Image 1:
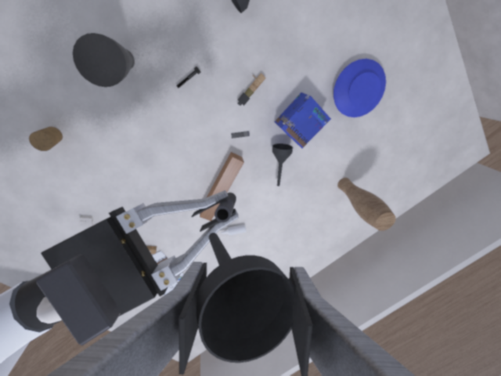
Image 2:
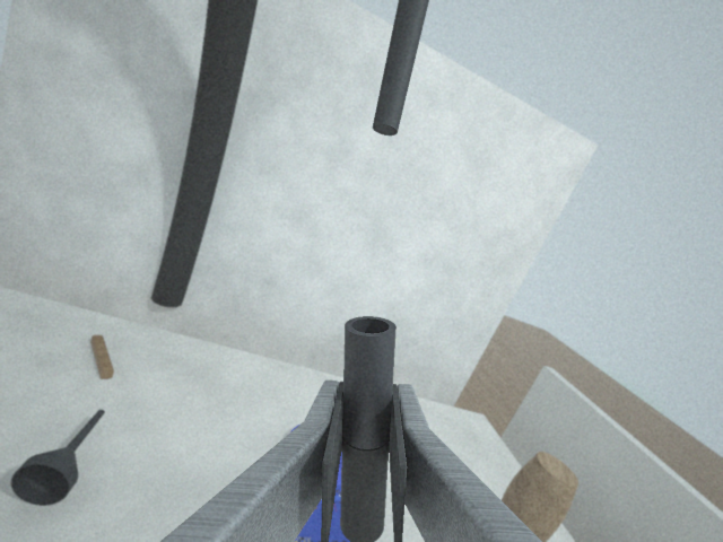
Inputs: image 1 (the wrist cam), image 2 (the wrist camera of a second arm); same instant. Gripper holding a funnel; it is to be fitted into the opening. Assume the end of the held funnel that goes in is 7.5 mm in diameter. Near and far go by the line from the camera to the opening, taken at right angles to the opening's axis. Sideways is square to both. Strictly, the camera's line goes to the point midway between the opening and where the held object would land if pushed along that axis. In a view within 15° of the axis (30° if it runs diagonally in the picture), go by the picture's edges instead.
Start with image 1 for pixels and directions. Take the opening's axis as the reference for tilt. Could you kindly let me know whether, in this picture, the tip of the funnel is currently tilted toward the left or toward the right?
The tip is tilted toward the left.
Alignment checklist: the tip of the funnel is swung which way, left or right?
left
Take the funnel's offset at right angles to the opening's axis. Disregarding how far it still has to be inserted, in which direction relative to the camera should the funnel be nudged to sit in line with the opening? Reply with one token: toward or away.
toward
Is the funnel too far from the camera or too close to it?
Too far from the camera, by 1.5 mm.
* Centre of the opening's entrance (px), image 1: (222, 214)
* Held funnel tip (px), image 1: (213, 237)
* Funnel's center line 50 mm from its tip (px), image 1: (232, 276)
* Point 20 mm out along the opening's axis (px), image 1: (219, 221)
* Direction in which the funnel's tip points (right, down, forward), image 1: [-0.31, -0.18, 0.93]
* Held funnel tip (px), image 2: (384, 130)
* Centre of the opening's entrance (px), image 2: (370, 325)
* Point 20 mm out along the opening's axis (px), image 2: (373, 251)
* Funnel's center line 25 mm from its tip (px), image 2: (408, 25)
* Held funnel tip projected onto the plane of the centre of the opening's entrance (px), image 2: (375, 327)
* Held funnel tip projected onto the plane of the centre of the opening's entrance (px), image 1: (222, 216)
